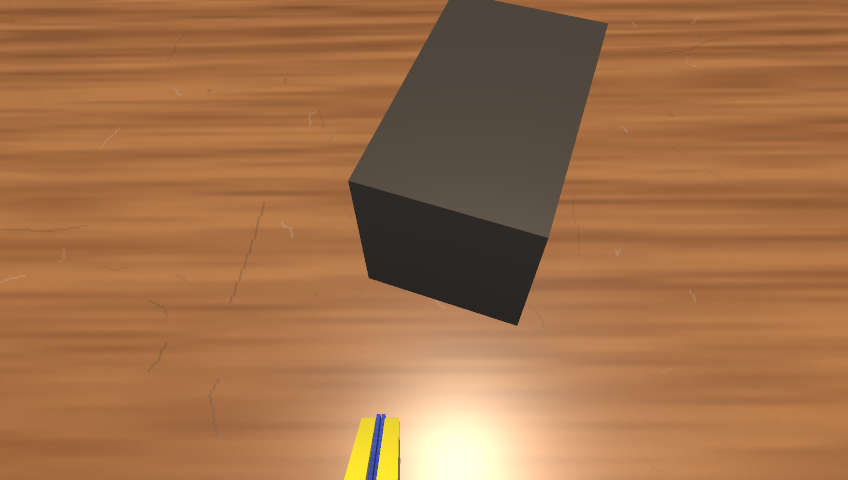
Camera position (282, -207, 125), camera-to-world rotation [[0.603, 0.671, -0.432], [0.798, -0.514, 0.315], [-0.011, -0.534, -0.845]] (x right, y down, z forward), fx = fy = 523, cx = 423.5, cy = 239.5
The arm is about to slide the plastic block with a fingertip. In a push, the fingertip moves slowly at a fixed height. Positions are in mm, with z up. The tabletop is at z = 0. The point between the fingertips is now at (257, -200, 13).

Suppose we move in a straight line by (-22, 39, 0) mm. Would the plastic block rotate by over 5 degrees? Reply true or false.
false

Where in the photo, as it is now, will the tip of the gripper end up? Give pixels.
(460, 258)

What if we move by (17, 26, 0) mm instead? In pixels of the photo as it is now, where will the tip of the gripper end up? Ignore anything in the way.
(530, 422)
